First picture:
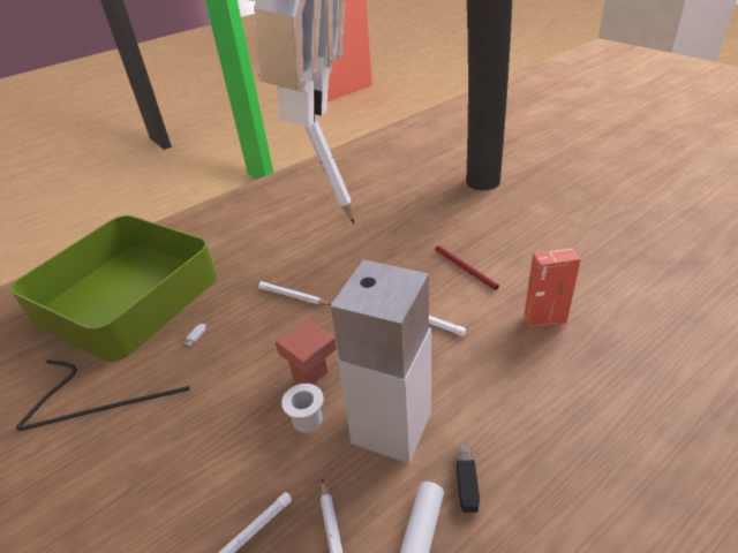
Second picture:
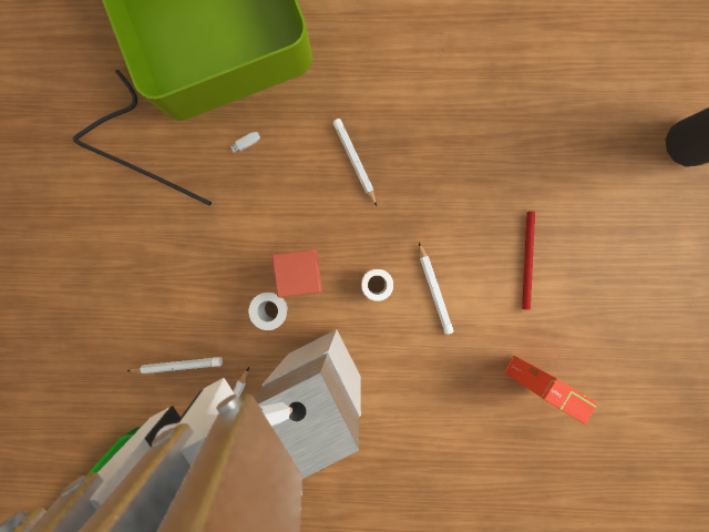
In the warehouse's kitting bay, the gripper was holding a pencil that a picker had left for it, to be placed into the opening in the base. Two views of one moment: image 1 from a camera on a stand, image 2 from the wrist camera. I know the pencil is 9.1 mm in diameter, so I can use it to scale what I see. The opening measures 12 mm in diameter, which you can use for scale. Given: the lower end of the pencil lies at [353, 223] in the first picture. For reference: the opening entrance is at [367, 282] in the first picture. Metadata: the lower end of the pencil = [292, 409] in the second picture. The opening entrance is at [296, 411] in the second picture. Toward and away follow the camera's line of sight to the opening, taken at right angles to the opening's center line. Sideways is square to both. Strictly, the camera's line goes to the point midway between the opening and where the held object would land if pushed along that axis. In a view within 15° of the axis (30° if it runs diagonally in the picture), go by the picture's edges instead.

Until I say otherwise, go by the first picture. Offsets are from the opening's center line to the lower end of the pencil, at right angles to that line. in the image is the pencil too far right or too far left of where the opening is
too far left

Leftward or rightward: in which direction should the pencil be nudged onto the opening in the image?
Rightward

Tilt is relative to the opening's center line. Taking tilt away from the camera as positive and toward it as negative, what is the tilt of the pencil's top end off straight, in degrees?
+8°

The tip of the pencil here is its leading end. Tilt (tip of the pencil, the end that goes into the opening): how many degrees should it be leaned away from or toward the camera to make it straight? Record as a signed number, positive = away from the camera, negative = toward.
8°

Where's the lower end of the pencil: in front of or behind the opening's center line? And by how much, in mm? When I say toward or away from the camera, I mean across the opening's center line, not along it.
behind, 16.2 mm

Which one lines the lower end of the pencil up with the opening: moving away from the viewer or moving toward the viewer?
toward

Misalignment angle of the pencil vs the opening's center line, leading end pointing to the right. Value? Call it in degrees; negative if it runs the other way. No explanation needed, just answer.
16

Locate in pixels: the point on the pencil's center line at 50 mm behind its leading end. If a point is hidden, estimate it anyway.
[325, 158]

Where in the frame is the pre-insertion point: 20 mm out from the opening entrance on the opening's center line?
[365, 260]

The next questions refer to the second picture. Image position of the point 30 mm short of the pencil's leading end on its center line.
[270, 415]

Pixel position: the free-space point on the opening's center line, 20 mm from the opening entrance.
[290, 425]

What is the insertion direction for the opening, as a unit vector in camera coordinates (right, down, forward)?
[0.01, 0.02, 1.00]

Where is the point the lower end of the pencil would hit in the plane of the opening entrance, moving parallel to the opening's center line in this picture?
[304, 384]

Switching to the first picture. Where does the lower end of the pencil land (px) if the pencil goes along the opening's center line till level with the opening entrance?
[359, 269]

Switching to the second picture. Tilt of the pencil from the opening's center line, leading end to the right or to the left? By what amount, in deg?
right, 14°

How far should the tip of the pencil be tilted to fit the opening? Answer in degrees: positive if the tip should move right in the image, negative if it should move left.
-14°
